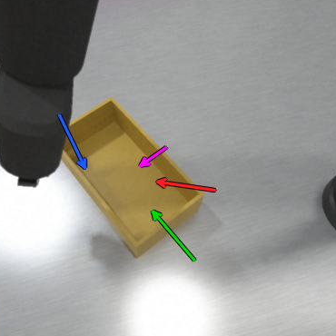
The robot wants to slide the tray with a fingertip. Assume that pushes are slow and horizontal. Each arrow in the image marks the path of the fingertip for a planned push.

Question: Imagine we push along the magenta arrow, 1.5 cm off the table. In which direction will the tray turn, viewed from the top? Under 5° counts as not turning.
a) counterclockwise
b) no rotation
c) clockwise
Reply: b

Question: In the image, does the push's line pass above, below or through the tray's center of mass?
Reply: Through it

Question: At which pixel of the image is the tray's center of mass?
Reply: (124, 175)

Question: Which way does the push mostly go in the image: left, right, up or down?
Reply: left

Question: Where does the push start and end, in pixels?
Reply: From (165, 147) to (140, 165)
